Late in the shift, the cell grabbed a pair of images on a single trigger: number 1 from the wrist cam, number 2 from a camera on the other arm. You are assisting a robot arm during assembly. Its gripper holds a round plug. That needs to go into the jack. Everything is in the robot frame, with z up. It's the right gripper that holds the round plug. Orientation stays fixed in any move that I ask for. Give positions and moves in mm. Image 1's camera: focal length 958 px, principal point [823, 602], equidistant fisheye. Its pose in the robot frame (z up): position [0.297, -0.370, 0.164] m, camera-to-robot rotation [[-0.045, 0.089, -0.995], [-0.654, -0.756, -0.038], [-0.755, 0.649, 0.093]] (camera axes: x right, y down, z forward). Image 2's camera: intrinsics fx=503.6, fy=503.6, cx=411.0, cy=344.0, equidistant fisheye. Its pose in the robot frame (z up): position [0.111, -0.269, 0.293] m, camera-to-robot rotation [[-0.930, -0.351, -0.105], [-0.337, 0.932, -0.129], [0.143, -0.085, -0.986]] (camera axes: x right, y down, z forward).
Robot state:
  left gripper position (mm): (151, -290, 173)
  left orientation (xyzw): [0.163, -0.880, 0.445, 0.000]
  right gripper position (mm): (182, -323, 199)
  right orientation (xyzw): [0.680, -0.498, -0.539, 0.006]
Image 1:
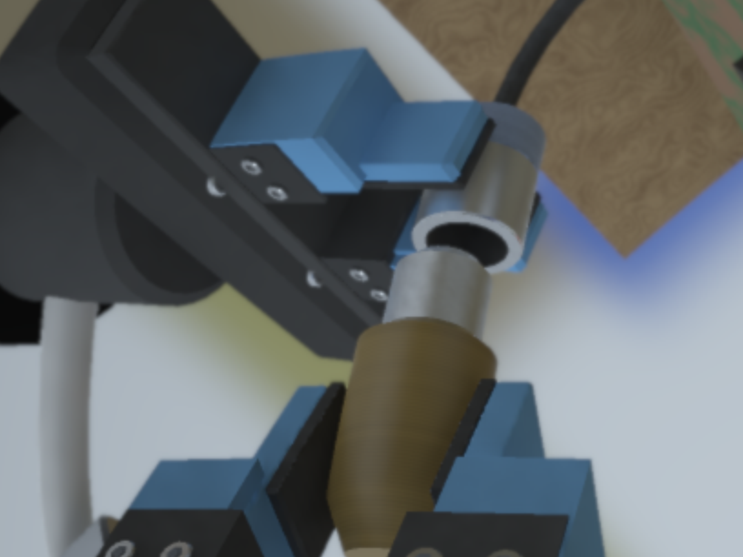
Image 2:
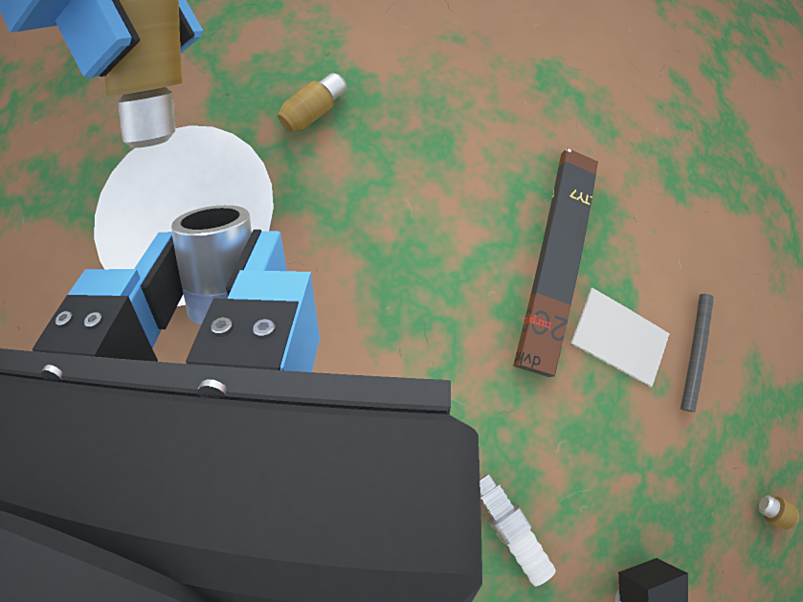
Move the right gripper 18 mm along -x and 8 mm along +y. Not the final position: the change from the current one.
(-18, 8, 0)
